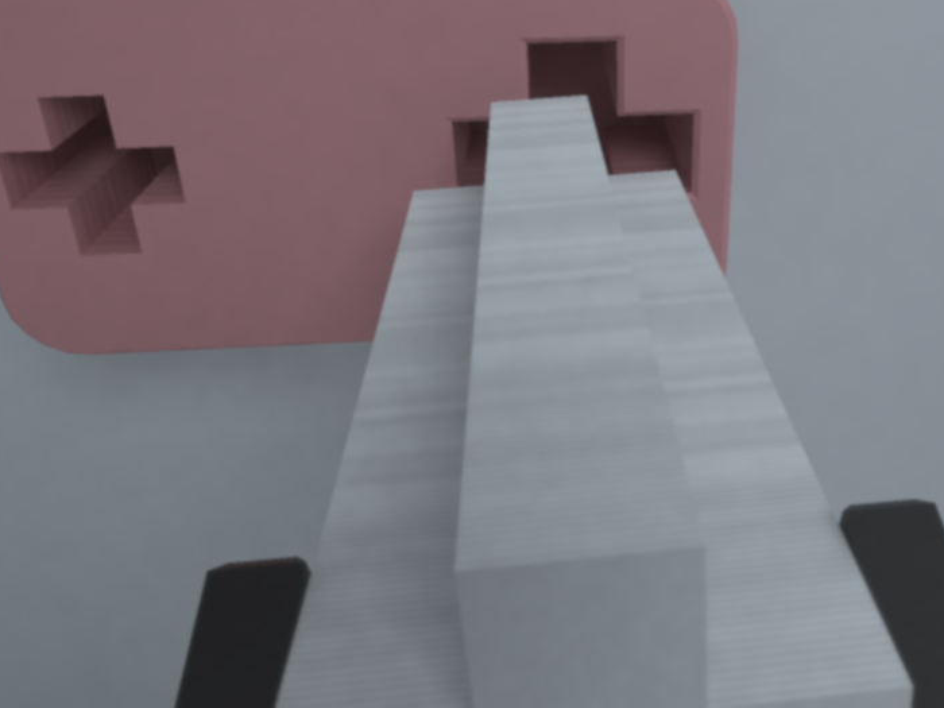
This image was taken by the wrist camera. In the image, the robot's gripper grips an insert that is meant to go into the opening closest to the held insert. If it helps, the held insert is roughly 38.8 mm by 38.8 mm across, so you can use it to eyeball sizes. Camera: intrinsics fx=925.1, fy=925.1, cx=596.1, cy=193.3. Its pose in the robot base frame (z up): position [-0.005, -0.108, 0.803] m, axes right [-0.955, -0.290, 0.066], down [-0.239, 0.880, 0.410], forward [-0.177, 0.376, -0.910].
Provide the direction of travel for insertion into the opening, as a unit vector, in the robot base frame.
[0.00, 0.00, -1.00]
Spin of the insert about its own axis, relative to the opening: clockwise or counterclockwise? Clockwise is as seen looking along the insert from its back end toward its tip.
Counterclockwise
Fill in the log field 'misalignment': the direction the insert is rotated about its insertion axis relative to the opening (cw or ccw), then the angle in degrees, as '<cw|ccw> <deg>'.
ccw 2
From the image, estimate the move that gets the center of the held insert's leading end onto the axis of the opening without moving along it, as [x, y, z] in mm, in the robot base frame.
[-3.4, -4.9, 0.0]
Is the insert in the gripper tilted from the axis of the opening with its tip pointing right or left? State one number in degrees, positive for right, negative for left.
-1
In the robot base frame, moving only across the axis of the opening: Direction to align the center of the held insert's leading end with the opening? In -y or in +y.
-y
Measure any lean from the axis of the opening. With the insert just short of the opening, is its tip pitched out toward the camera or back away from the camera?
Back away from the camera
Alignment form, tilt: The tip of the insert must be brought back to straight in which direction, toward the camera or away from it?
The tip must be brought back 2° toward the camera.
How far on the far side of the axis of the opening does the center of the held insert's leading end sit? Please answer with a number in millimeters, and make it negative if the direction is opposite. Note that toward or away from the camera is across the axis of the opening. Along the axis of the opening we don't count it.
3.4
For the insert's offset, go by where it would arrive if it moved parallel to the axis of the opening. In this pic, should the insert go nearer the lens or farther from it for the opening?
Nearer
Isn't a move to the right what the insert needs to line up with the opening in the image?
Yes
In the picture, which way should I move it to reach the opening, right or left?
right
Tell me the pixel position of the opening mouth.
[574, 160]
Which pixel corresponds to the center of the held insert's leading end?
[548, 222]
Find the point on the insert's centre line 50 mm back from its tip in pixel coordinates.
[566, 422]
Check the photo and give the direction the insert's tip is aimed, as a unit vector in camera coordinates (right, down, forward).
[-0.08, -0.37, 0.92]
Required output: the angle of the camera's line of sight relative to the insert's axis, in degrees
24°
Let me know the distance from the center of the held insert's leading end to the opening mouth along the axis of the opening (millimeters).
15.6 mm
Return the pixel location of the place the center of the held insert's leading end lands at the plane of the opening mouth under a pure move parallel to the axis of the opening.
[547, 181]
